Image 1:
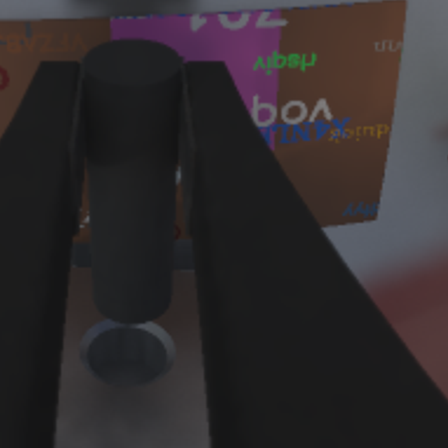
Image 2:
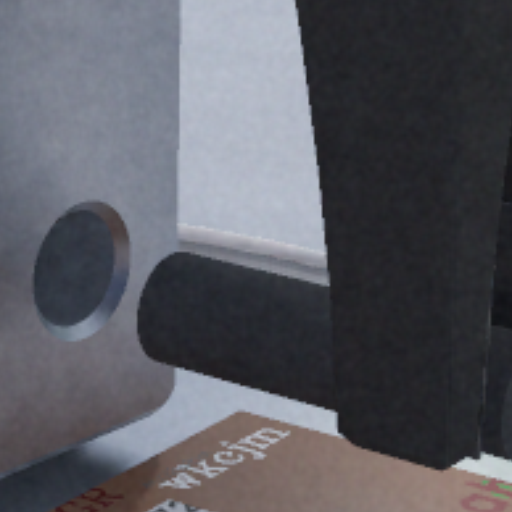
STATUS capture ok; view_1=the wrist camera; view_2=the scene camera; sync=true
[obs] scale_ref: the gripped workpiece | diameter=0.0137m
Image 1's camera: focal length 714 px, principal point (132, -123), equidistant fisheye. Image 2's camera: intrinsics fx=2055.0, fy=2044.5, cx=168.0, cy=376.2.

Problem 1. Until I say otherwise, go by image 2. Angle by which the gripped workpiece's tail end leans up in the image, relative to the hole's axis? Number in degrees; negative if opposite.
1.1
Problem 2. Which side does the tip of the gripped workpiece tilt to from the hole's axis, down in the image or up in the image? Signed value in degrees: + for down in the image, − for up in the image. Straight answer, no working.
1.1
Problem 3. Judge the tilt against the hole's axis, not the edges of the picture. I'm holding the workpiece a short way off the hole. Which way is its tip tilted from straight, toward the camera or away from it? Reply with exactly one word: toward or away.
toward
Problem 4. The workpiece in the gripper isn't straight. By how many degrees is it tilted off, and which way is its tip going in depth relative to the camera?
2.3°, tip toward the camera
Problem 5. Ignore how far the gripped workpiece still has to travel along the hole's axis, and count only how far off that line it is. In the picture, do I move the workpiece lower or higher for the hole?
Move it higher in the picture.
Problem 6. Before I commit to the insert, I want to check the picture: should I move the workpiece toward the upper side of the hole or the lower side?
Move it toward the upper side in the picture.
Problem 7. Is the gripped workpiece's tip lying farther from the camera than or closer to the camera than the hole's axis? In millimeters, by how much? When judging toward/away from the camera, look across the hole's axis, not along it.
farther, 0.3 mm
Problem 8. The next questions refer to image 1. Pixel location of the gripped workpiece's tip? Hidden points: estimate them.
(132, 296)
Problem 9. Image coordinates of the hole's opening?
(127, 350)
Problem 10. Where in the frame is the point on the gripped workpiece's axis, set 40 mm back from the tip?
(132, 112)
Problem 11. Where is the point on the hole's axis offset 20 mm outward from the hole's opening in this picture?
(132, 282)
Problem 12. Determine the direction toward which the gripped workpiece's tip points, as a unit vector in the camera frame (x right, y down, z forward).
[0.00, 0.97, 0.25]
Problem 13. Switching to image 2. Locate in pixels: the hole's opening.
(83, 271)
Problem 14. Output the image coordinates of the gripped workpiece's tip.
(172, 307)
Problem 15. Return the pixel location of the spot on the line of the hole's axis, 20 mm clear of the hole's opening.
(206, 306)
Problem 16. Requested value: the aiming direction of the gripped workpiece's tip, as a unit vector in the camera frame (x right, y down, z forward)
[-0.79, -0.23, 0.58]
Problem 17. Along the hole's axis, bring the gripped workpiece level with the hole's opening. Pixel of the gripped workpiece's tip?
(81, 281)
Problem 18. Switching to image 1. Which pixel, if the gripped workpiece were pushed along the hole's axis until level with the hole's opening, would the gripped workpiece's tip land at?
(128, 345)
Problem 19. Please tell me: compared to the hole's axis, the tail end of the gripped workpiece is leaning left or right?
left
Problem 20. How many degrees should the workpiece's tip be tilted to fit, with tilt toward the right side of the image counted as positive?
-2.6°
